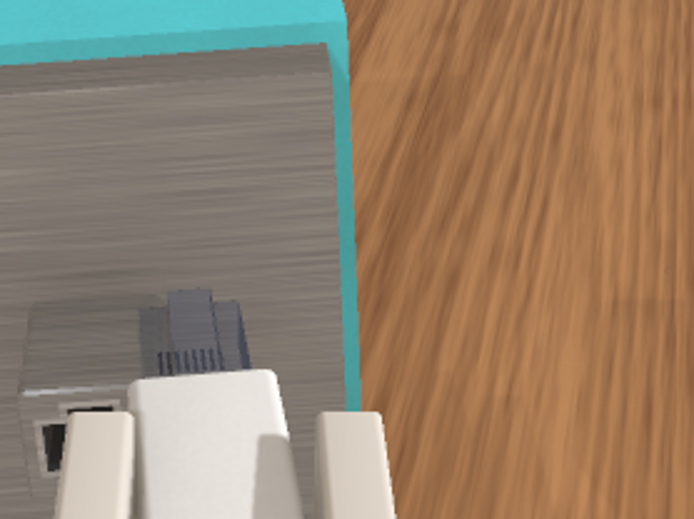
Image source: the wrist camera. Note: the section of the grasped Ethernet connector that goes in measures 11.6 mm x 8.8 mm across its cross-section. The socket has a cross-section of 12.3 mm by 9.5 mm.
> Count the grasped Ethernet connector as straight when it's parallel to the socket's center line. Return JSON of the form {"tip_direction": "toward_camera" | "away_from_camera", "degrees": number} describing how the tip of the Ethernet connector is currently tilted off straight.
{"tip_direction": "toward_camera", "degrees": 3}

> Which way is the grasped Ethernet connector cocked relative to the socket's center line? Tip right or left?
left

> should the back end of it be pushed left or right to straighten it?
left

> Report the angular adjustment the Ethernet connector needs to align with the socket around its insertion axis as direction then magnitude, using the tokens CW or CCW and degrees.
CCW 4

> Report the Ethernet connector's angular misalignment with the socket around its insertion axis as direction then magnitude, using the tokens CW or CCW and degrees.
CW 4

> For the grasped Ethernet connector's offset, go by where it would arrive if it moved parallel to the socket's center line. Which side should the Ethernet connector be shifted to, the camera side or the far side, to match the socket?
The far side, 21.0 mm.

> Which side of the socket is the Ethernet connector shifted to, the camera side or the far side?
The camera side, 21.0 mm.

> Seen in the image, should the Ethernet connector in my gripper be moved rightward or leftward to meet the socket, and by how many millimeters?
Leftward, 10.7 mm

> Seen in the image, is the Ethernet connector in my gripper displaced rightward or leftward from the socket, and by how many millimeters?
Rightward, 10.7 mm

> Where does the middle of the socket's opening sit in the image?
(94, 444)

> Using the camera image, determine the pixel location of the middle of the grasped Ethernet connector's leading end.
(188, 325)

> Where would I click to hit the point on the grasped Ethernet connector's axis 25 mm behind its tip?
(212, 492)

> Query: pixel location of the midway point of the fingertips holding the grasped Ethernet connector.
(224, 477)

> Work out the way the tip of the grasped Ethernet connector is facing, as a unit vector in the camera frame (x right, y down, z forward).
[-0.12, -0.43, 0.90]

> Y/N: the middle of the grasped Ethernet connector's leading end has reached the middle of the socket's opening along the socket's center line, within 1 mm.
no

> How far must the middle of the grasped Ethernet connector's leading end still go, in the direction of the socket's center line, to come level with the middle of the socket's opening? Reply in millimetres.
3.7 mm

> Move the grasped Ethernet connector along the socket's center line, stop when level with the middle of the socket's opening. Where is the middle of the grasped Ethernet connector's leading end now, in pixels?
(188, 305)

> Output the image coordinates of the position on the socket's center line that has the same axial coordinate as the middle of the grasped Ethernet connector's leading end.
(92, 466)
